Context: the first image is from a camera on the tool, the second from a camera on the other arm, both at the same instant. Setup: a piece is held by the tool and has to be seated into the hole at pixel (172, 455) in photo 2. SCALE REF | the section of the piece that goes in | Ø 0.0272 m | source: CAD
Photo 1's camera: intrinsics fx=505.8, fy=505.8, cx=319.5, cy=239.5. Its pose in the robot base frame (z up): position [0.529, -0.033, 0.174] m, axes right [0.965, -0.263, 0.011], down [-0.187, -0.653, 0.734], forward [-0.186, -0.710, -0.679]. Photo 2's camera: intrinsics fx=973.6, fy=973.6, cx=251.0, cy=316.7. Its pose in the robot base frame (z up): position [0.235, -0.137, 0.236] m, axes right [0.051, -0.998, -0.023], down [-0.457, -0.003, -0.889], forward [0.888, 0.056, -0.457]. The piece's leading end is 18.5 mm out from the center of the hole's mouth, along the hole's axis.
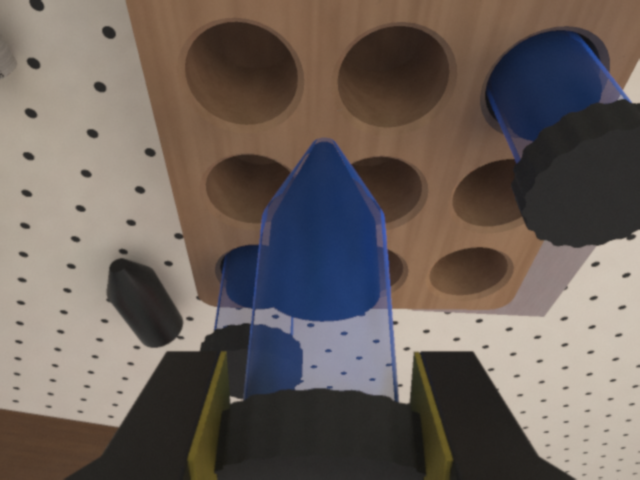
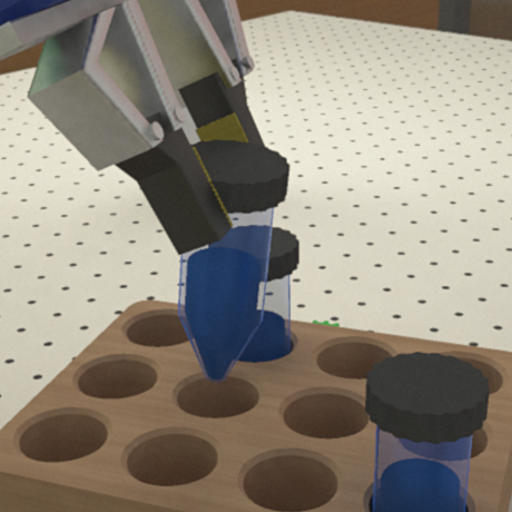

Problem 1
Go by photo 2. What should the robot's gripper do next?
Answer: Swing the piece's rear end 6° left and 4° farther from the camera, pivoting on its tip. Shift the piece 16 mm left and 17 mm closer to the camera. Then slide it straight in.
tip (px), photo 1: (324, 147)
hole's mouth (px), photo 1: (241, 80)
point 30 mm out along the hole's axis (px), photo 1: (228, 151)
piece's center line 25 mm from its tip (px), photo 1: (323, 227)
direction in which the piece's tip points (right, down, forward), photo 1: [0.01, -0.81, 0.59]
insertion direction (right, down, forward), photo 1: [-0.01, -0.73, 0.68]
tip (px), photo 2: (215, 376)
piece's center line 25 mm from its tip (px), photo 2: (220, 311)
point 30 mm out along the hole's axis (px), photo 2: (166, 375)
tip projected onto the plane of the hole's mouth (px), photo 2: (217, 423)
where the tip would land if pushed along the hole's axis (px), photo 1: (323, 106)
